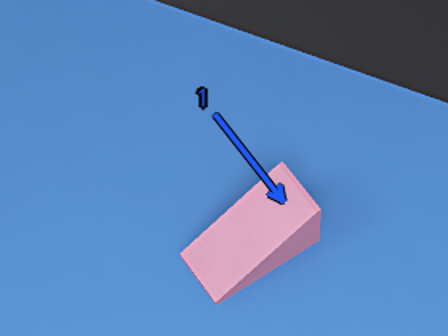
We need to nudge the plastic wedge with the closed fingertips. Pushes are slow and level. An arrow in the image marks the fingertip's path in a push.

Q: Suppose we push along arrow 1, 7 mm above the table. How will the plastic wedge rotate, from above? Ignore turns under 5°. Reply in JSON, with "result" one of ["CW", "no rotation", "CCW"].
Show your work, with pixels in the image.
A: The push goes from (215, 115) to (282, 200).
In the image, it goes mostly down.
The center of mass is at (263, 229).
The push's line passes right of the center of mass.
Pushing down, right of the center of mass, turns it clockwise.
Answer: {"result": "CW"}
